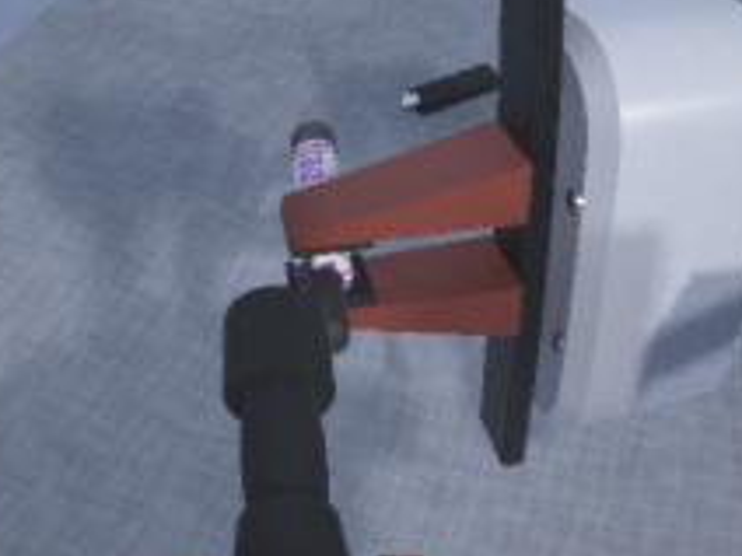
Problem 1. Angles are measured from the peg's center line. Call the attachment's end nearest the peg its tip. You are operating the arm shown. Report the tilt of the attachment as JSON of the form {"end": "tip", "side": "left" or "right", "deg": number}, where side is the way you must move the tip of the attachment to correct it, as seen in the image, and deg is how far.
{"end": "tip", "side": "right", "deg": 3}

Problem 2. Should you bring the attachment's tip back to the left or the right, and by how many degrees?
The right, 3°

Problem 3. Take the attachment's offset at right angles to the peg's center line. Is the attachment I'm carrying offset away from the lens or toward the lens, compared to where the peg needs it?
It's offset toward the lens.

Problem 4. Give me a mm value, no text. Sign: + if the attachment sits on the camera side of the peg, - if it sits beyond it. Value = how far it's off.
5.6

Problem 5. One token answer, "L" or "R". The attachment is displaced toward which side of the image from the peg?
L

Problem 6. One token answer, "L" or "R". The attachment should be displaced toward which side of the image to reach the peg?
R

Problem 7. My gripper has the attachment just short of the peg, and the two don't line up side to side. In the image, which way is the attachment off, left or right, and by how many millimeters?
Left, 9.3 mm
